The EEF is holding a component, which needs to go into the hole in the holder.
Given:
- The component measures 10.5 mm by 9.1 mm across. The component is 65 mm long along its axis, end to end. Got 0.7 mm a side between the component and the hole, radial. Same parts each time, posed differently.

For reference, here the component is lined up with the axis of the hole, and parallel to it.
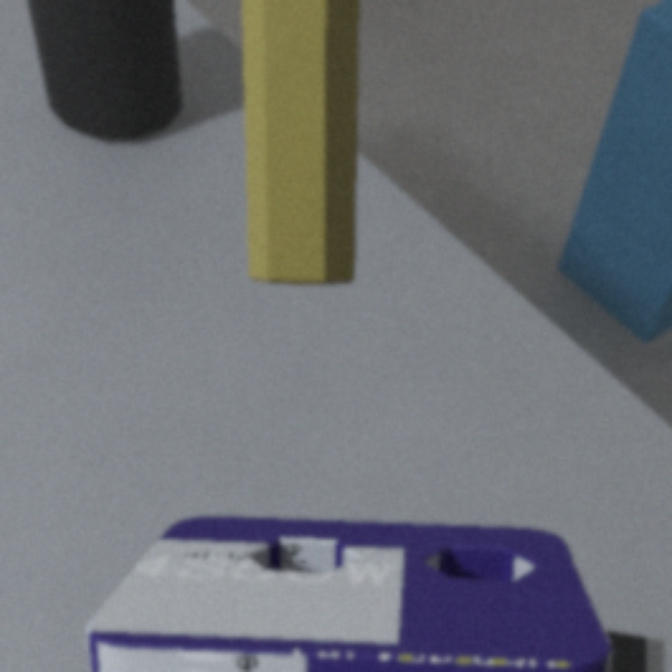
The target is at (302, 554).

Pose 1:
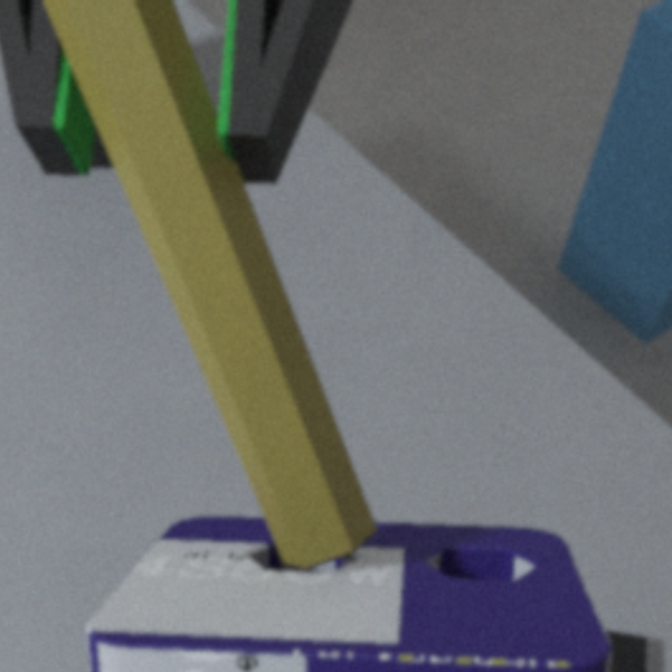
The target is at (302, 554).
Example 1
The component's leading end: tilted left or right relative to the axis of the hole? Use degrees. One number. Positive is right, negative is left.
22

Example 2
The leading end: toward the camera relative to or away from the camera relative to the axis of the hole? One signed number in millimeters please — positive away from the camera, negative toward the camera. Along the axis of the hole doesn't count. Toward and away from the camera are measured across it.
-4

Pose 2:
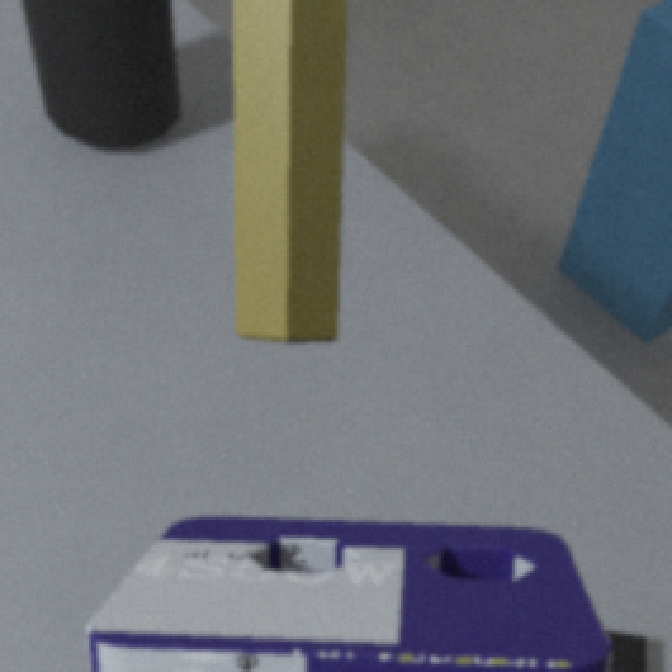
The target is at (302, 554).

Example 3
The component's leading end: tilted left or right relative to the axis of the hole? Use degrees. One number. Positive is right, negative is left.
-1

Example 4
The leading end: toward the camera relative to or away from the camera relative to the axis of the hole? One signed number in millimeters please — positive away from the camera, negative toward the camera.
-8

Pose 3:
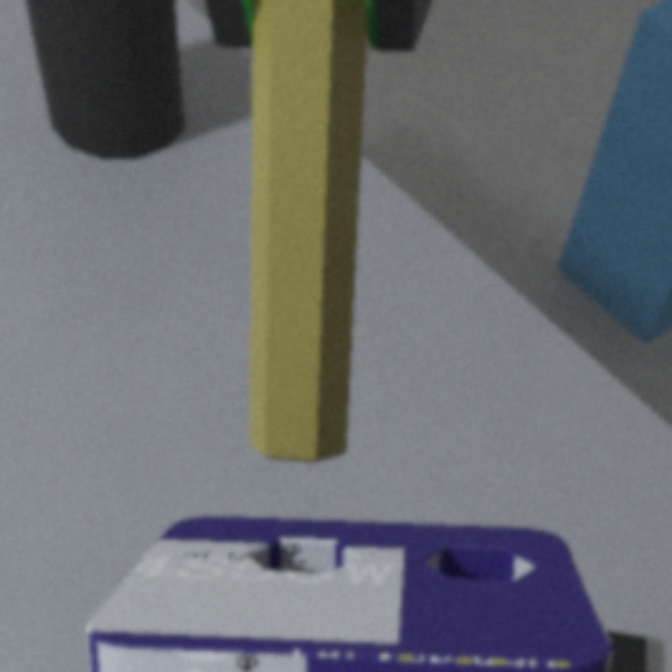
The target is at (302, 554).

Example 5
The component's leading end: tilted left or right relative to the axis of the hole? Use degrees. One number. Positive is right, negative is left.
-2

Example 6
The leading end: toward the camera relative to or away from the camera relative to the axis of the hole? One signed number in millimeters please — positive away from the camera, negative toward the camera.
2

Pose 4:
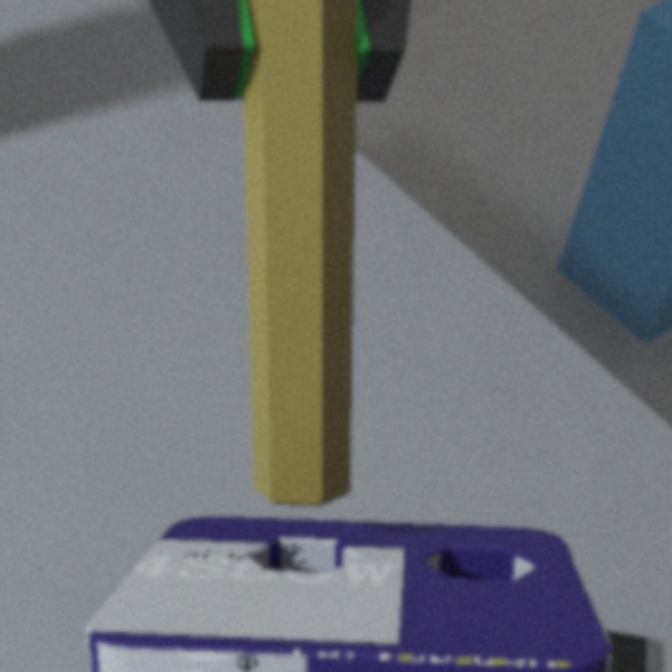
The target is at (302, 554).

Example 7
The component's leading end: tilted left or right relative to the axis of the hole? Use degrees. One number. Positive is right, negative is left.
0

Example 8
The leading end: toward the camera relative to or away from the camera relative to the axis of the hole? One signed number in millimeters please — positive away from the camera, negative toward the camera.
2

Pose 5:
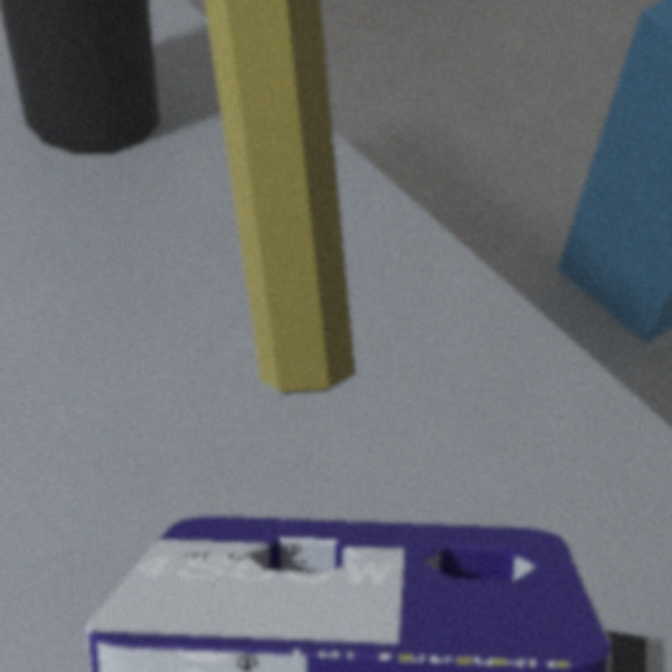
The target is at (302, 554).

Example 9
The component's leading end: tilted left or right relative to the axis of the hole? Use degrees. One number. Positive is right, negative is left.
7

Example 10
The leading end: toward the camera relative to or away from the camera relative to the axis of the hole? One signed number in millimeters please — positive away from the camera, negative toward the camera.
7

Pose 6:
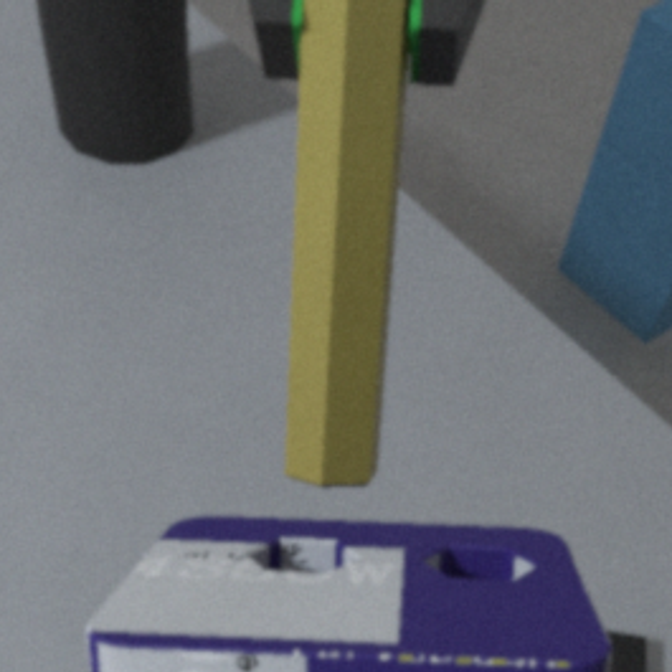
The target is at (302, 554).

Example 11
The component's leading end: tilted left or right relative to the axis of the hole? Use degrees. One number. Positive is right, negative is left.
-3

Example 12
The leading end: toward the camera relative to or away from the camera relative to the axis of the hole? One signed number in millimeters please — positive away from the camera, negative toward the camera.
1

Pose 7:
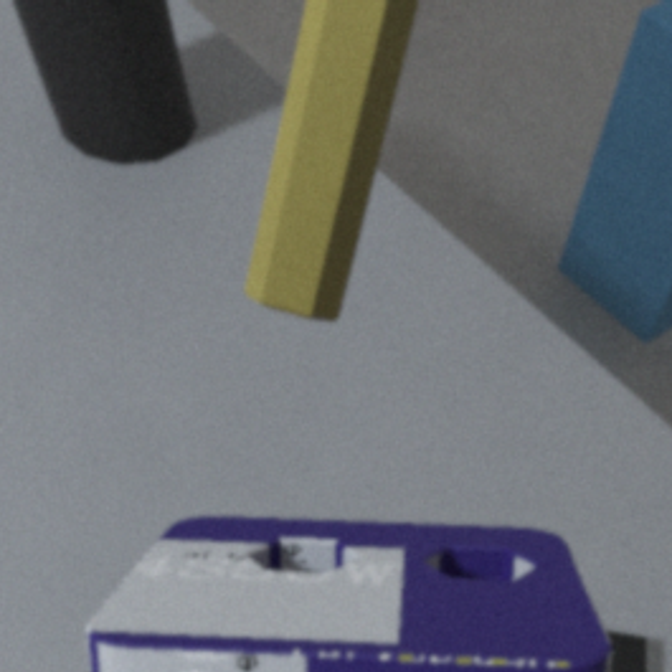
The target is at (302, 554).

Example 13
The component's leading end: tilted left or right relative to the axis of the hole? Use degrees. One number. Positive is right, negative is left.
-14

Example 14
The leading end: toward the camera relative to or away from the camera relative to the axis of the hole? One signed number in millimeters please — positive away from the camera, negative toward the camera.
8
